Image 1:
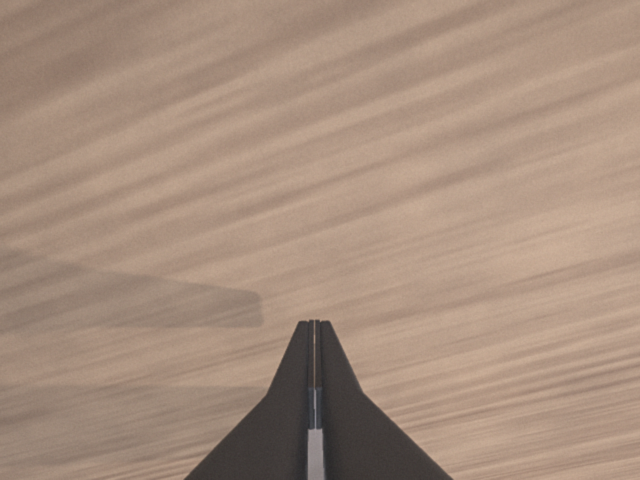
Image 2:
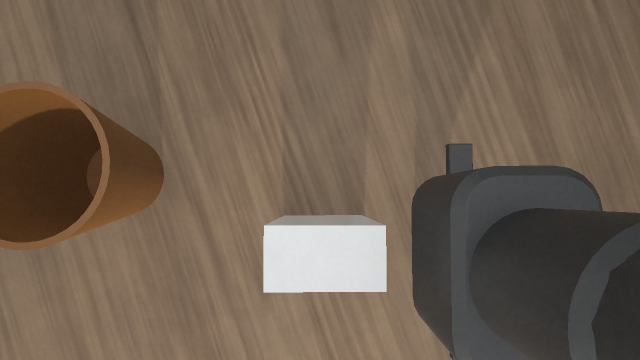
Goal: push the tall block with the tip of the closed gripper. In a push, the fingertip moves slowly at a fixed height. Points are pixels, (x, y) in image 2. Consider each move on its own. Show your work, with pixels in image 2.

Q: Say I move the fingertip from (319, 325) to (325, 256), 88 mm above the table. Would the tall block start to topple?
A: Center of mass: (323, 244)
The push is 88 mm up, and the edge of the base is 15 mm past the center of mass.
Tipping takes table friction over about 0.2, and most tables have more.
Answer: Yes.

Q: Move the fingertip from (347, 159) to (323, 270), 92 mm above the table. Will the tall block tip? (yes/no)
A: Center of mass: (323, 244)
The push is 92 mm up, and the edge of the base is 17 mm past the center of mass.
Tipping takes table friction over about 0.2, and most tables have more.
Answer: yes
